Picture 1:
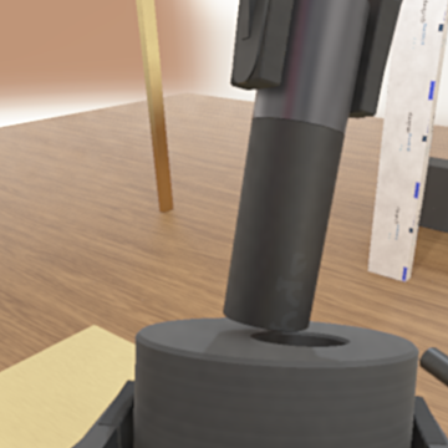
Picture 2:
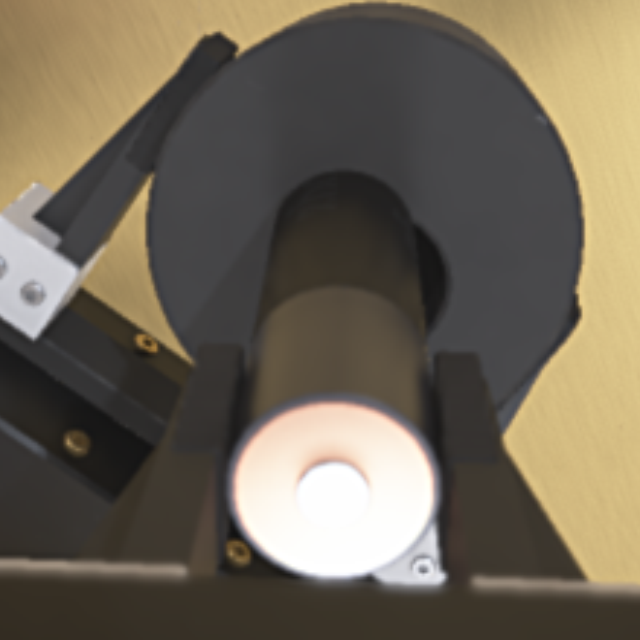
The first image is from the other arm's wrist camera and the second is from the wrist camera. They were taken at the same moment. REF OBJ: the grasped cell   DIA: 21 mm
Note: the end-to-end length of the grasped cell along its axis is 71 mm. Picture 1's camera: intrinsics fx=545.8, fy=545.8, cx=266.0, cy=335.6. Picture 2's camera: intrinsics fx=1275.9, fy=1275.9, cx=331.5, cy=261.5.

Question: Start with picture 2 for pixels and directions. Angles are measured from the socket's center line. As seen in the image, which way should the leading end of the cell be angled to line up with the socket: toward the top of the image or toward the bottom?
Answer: bottom
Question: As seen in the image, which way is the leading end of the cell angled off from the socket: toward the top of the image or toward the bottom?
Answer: top
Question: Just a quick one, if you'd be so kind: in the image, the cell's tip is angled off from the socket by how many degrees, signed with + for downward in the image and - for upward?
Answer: -8°
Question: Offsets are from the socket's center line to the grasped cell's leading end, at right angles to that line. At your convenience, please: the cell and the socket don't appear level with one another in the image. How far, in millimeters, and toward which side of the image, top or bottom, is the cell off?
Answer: Toward the top, 7.9 mm
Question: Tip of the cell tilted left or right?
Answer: Left
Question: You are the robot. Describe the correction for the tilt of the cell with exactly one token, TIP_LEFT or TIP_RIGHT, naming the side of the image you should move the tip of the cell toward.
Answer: TIP_RIGHT
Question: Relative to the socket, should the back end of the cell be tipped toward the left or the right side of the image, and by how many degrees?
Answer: Toward the left side, 3 degrees
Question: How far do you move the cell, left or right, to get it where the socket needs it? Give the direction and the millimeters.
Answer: 4.5 mm right
